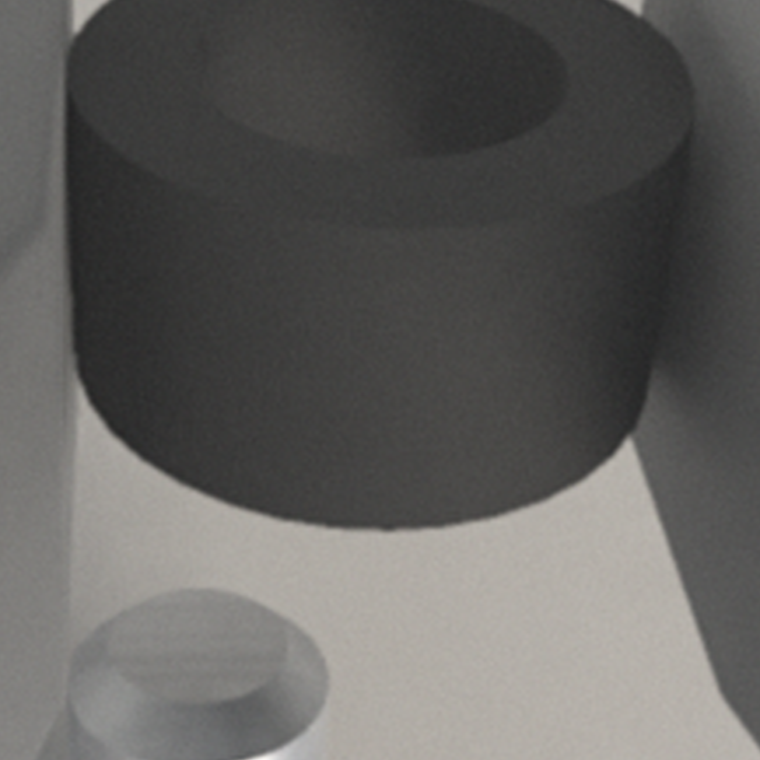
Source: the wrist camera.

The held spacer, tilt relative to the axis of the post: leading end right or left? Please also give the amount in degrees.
left, 1°
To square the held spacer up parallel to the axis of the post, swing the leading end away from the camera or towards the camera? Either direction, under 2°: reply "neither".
towards
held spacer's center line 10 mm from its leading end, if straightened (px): (369, 135)
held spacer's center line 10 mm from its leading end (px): (373, 144)
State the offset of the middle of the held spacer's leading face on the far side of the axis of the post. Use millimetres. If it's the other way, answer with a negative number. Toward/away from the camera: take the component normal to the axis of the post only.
0.2
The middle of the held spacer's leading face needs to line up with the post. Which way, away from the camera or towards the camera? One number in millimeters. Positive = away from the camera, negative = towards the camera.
-0.2
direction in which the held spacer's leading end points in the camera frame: [-0.02, 0.84, 0.53]
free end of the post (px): (197, 643)
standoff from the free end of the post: 16.0 mm
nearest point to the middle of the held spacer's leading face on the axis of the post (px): (198, 347)
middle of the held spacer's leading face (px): (359, 348)
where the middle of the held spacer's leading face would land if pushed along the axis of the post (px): (346, 644)
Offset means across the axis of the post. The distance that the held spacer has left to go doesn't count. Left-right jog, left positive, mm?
6.9 mm
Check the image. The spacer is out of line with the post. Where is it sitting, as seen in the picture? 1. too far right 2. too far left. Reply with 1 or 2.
1
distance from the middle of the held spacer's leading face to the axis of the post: 6.9 mm
